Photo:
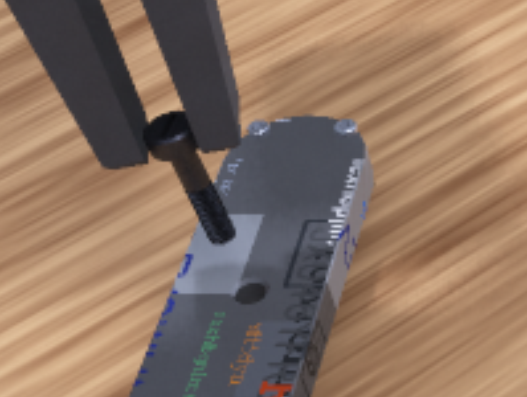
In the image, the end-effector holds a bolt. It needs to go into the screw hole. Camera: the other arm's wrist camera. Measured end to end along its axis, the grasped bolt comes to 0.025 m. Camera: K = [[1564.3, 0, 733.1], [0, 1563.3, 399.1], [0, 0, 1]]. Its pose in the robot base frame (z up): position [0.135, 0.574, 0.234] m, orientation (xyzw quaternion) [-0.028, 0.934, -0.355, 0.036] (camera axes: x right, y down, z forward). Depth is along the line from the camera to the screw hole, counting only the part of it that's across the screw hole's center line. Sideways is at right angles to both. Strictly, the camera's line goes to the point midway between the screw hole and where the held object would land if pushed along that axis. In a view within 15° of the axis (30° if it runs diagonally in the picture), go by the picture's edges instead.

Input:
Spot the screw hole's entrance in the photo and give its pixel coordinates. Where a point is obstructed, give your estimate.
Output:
(249, 290)

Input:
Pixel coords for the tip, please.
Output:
(223, 236)

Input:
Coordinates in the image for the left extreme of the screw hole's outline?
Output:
(234, 296)

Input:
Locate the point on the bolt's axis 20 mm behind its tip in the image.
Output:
(179, 148)

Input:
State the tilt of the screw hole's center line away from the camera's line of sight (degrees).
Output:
49°

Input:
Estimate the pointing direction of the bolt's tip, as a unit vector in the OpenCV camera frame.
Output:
[0.15, 0.69, 0.71]

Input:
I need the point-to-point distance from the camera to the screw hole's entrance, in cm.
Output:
30.2 cm

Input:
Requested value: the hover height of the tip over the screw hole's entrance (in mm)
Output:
10 mm

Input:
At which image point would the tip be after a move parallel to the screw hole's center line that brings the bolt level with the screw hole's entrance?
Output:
(239, 277)

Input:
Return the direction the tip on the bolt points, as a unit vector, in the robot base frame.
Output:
[-0.10, 0.03, -0.99]

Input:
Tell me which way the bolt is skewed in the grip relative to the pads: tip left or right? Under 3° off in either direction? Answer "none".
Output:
right

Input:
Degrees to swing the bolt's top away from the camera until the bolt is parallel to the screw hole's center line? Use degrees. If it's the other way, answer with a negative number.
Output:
-5

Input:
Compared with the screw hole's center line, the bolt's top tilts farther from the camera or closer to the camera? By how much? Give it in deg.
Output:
farther, 5°

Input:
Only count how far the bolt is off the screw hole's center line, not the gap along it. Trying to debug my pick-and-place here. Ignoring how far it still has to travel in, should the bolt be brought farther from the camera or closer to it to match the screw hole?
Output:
Closer

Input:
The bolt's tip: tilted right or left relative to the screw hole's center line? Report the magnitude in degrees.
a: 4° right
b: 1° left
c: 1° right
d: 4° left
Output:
a

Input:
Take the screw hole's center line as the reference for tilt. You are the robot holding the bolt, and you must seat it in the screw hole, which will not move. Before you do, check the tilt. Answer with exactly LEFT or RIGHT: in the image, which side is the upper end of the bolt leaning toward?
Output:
LEFT

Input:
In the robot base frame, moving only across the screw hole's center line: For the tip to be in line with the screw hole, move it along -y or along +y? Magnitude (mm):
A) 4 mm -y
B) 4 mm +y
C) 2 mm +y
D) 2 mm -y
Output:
B

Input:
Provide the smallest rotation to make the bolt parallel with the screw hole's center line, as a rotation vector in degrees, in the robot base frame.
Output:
[-2, -6, 0]

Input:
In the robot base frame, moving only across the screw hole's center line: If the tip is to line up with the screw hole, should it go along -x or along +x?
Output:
-x
